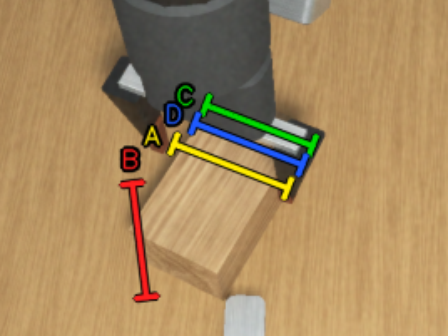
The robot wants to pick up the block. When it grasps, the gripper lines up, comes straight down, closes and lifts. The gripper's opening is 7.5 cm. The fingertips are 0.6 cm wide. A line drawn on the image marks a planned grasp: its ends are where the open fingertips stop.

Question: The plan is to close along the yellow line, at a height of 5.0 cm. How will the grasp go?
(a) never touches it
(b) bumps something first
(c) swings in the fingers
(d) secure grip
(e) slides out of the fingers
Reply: a
